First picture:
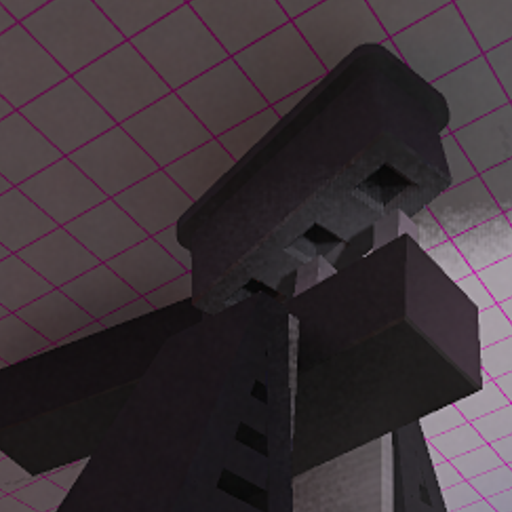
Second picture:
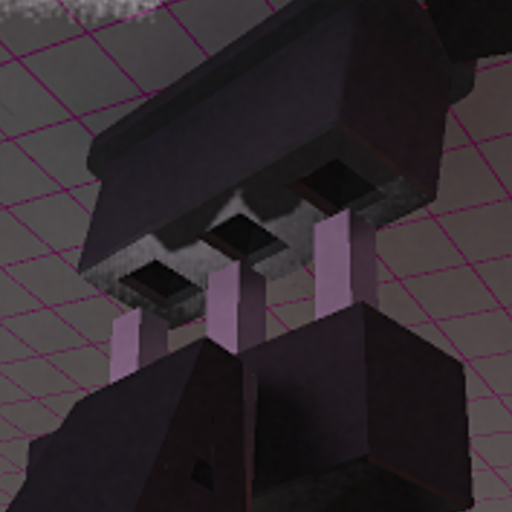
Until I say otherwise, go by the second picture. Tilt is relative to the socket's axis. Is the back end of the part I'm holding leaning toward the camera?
No.

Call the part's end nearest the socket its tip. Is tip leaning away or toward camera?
toward

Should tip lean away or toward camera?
away

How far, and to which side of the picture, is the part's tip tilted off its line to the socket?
10° to the left

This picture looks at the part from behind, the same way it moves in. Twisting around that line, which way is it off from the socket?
Clockwise.

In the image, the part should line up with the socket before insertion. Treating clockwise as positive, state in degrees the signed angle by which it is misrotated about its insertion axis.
+7°
